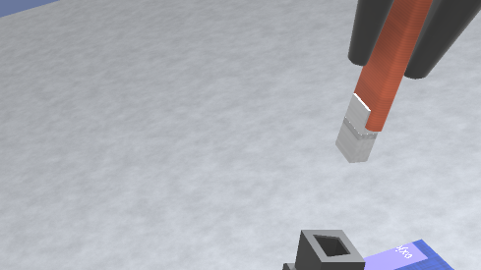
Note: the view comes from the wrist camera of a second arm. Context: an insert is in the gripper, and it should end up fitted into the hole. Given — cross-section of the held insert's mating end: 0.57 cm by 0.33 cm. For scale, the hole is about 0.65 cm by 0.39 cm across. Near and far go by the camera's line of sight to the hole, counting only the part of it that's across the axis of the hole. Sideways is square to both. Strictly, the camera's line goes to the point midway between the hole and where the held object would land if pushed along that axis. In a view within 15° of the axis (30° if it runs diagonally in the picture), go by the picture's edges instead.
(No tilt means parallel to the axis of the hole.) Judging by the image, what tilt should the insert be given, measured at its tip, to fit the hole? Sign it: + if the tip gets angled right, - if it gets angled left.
7.2°
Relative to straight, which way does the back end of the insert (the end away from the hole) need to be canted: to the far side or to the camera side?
Far side
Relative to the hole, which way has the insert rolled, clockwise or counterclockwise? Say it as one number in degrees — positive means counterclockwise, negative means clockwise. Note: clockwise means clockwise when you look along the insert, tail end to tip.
3.3
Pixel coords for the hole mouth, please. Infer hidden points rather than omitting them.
[332, 245]
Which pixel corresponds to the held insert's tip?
[351, 154]
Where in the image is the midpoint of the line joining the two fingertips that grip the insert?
[388, 56]
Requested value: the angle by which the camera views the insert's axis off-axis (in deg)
61.7°
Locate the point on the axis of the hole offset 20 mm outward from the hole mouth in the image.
[353, 143]
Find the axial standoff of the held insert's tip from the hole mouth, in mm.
18 mm
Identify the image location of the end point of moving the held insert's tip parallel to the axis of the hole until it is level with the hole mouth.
[332, 245]
